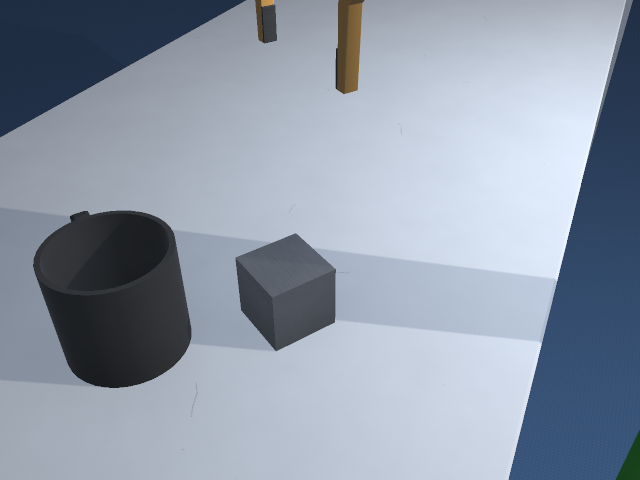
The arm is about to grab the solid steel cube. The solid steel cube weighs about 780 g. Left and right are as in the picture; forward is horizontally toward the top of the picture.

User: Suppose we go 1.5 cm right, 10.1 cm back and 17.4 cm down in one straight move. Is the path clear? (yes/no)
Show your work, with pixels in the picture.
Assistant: Path of the gripper's tip: (303, 62) to (330, 385)
Height above the table: 15.7 cm to -1.7 cm
After 12.8 cm, a finger hits the solid steel cube at (281, 240).
Answer: no
